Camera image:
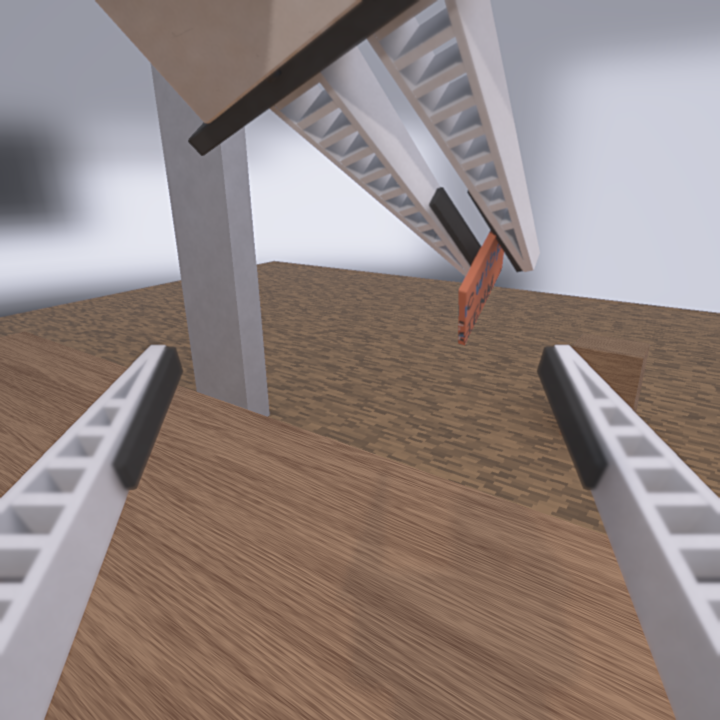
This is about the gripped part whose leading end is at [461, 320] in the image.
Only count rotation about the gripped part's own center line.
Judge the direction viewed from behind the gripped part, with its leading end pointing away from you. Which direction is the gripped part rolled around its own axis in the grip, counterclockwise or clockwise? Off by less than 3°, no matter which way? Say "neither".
Counterclockwise

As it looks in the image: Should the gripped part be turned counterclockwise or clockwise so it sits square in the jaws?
Counterclockwise

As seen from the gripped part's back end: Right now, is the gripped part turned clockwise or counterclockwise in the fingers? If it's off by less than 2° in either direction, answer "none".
Counterclockwise

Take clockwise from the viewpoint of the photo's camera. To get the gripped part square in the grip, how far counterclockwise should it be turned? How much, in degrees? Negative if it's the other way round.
31
